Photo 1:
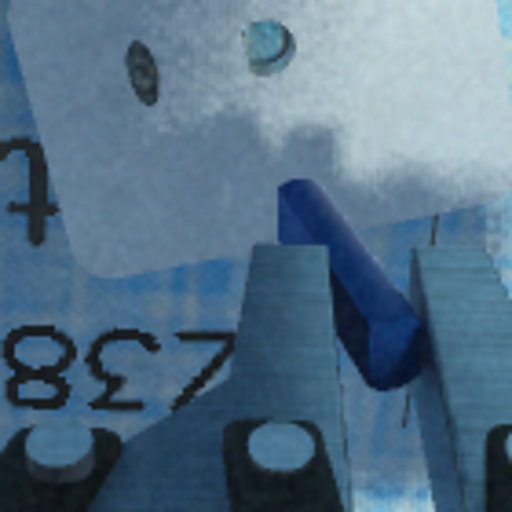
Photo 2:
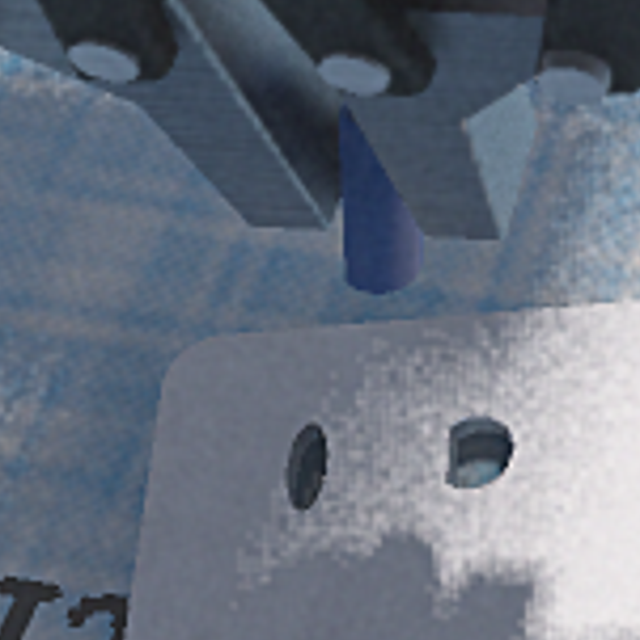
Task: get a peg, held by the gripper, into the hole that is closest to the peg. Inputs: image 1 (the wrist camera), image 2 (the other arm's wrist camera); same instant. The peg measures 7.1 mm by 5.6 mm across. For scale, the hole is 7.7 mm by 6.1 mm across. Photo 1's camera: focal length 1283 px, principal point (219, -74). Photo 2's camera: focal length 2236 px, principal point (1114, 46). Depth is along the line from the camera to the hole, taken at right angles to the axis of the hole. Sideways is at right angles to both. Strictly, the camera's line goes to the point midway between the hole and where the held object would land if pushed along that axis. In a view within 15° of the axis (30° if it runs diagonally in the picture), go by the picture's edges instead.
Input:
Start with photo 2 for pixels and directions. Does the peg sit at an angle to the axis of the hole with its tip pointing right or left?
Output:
left

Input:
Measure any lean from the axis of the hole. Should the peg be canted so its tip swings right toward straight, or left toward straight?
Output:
Right

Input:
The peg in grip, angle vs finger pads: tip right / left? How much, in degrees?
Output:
16 degrees left

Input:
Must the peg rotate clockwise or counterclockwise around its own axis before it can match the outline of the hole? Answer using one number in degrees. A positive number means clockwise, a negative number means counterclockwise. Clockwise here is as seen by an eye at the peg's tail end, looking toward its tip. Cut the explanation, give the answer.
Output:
-12
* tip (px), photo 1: (297, 210)
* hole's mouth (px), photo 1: (264, 48)
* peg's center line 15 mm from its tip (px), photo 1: (349, 289)
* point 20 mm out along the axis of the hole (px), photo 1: (280, 123)
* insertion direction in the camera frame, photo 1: [-0.06, -0.34, 0.94]
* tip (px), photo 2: (379, 258)
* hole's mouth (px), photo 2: (472, 451)
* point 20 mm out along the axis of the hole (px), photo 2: (428, 358)
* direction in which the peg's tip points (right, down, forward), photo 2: [-0.24, 0.60, 0.76]
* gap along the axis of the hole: 38 mm
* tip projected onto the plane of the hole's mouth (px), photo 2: (471, 451)
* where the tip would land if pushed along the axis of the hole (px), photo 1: (263, 49)

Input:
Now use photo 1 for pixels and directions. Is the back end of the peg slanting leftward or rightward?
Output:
It slants rightward.

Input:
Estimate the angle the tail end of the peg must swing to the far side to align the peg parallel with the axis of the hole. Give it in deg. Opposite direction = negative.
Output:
1
